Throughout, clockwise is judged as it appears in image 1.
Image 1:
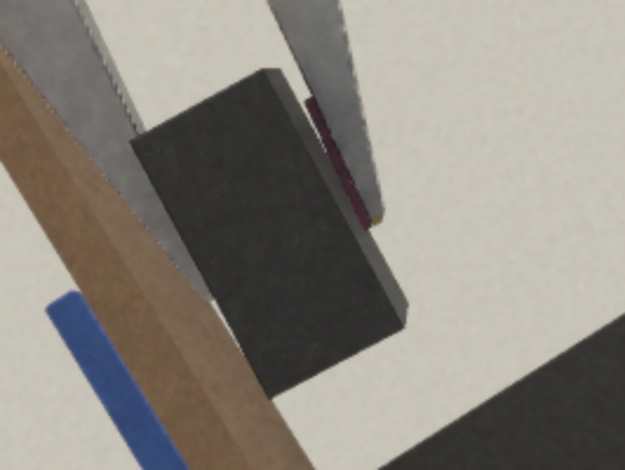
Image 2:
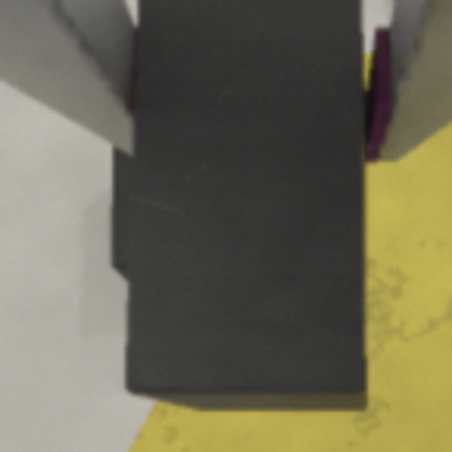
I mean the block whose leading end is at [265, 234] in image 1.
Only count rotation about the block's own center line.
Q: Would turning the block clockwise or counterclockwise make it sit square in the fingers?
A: Clockwise
